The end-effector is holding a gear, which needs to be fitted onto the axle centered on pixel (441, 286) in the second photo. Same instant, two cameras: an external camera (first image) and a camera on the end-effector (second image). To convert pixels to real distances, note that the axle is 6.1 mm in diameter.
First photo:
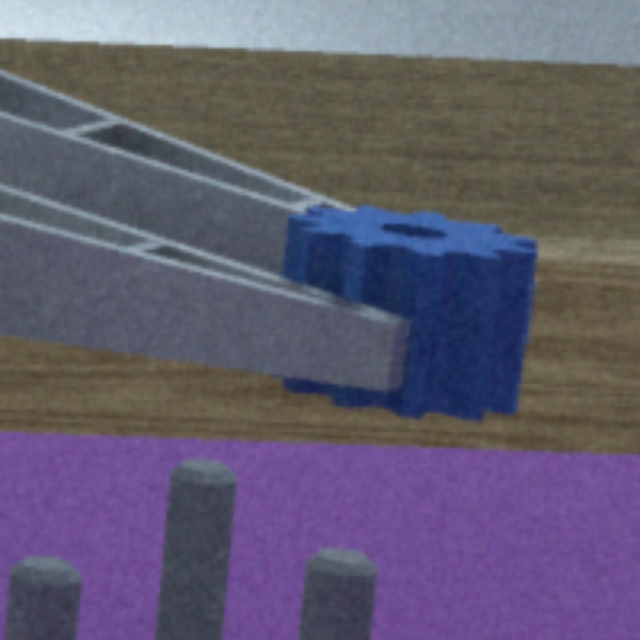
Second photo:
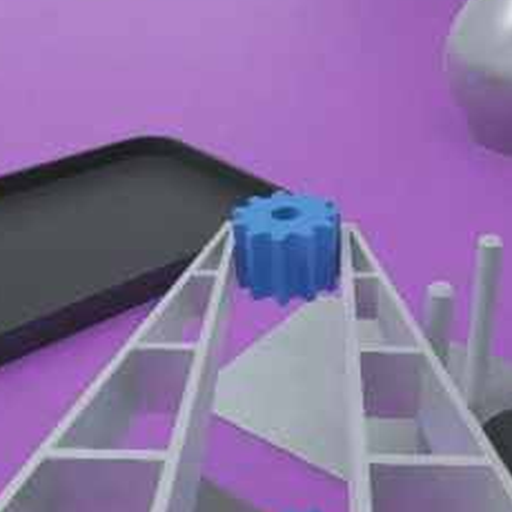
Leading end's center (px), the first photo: (394, 390)
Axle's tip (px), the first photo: (205, 465)
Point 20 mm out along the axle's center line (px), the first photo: (225, 254)
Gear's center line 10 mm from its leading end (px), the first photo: (406, 290)
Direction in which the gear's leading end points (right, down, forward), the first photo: [-0.08, 0.98, 0.17]
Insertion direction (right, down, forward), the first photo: [-0.06, 0.98, 0.20]
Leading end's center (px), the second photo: (289, 276)
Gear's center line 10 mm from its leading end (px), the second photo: (287, 237)
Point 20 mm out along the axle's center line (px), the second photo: (447, 206)
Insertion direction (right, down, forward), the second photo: [0.00, 0.91, 0.41]
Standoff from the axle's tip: 1.6 mm
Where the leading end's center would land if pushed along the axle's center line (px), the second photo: (289, 282)
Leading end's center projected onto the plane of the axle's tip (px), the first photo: (392, 406)
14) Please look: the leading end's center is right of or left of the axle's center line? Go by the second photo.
Left
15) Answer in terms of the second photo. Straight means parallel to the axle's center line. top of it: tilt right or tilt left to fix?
right
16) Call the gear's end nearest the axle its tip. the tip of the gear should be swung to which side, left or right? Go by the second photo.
left
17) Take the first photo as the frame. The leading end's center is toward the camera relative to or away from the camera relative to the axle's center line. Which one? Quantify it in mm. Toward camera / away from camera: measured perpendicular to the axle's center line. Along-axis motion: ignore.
29.8 mm away
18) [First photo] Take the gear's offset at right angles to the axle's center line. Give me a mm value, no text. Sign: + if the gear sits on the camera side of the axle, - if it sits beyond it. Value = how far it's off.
-29.8
